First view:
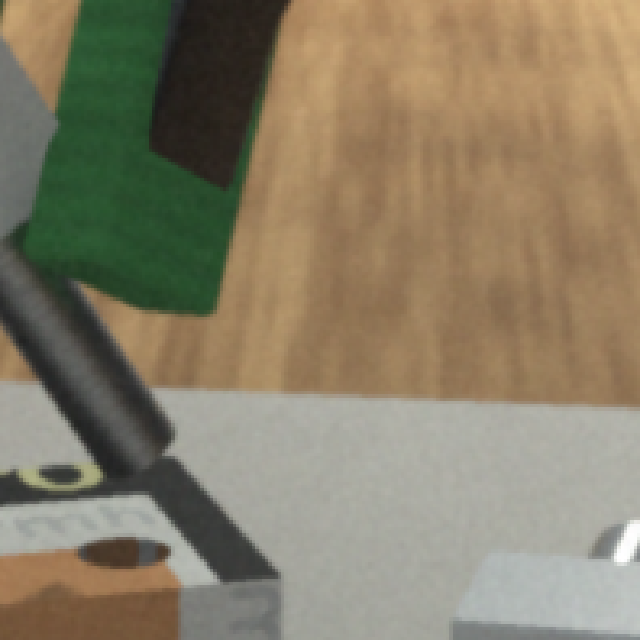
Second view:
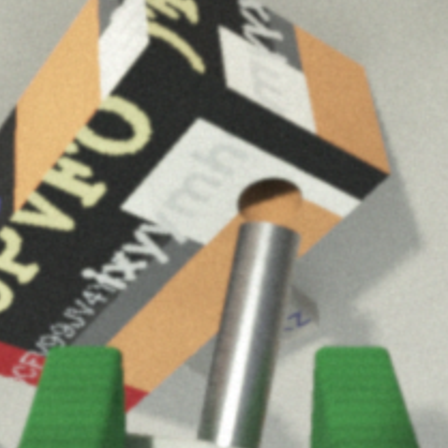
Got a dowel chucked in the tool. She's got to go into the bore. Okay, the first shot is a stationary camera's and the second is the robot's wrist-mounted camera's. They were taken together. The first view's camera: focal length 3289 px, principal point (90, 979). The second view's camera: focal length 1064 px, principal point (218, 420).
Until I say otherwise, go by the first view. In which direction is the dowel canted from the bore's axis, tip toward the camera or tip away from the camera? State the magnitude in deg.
Away, 13°

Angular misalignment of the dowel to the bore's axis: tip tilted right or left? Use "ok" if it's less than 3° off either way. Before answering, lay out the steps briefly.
Tip at (138, 450)
20 mm back along its center line: (19, 275)
If it were straight, that would be at (137, 227)
The difference has a component of 117.3 px left
At about 11.57 px/mm, that's 117.3 / 11.57 = 10.1 mm
Its back end leans asin(10.1 / 20) = 30° that way, so its tip points right
Answer: Right

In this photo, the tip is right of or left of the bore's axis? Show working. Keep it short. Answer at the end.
Tip at (138, 450), bore at (123, 552)
Gap along the axis ≈ 8.4 mm
Pushed straight in, it lands at (139, 540)
Its miss has a component of 15.6 px right
Scale that way ≈ 11.11 px/mm
Offset = 15.6 / 11.11 = 1.4 mm
Answer: Right

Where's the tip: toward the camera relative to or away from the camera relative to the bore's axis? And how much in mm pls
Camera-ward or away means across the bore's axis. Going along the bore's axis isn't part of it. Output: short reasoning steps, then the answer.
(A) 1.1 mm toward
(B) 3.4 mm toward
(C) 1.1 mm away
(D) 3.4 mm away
The first view: tip at (138, 450), bore at (123, 552)
The second view: tip at (270, 231), bore at (269, 201)
Let g be the gap along the axis, d the offset away from the first view's camera, and s the offset to the right in the first view
s ≈ 1.4 mm
In the first view it looks 9.1 mm out along the axis: 0.95 g + 0.33 d = 9.1
In the second view it looks 3.5 mm out along the axis: 0.72 g - 0.6 d - 0.35 s = 3.5
Solving: g = 8.4 mm, d = 3.4 mm
Answer: D
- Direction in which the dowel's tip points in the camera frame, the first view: [0.52, 0.66, 0.54]
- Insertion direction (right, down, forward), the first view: [0.01, 0.90, 0.45]
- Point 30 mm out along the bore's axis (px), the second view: (300, 394)
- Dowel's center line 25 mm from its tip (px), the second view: (230, 433)
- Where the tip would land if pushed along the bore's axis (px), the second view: (262, 182)

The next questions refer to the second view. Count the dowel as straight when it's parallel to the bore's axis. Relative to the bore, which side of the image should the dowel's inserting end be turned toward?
Left

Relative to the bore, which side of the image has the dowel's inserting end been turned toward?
Right
